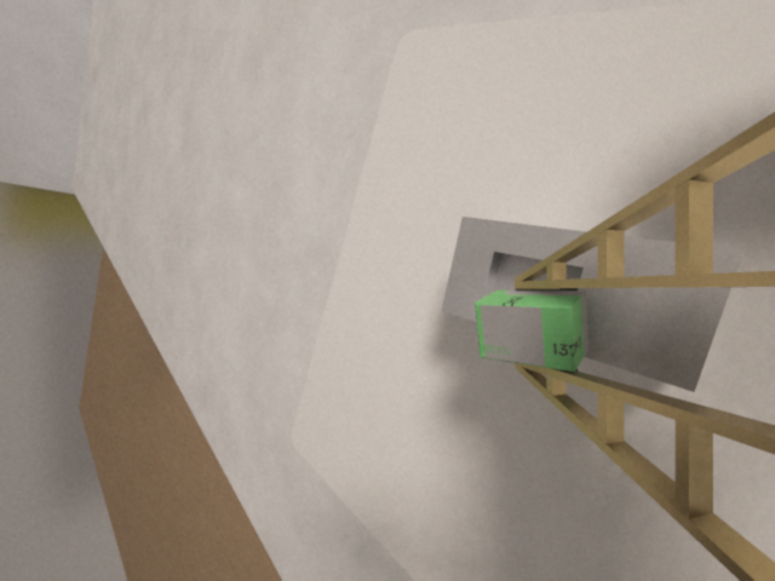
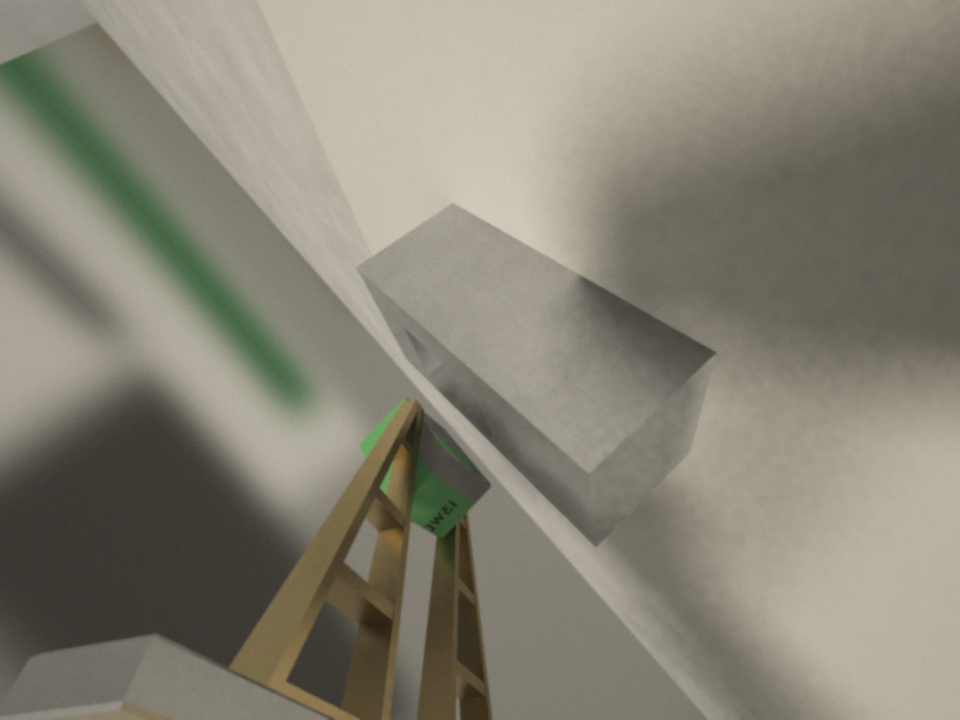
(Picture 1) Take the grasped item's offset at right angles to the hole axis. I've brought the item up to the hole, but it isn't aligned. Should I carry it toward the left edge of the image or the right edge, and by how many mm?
The left edge, 7.4 mm
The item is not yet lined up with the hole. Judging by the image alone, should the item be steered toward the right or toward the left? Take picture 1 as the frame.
Toward the left
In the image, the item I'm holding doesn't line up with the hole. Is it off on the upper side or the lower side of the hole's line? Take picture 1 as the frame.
lower
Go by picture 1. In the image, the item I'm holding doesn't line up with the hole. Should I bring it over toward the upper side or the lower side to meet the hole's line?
upper
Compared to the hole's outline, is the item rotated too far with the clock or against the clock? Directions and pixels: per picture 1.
against
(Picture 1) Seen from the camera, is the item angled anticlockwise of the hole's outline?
Yes
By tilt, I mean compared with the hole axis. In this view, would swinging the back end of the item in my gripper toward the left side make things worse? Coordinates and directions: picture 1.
Yes
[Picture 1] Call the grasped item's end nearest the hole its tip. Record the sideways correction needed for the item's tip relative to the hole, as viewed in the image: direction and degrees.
Left, 4°
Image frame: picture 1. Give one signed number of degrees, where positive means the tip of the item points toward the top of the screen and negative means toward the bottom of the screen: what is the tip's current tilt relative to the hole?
13
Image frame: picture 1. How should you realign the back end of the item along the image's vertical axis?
Tilt it up
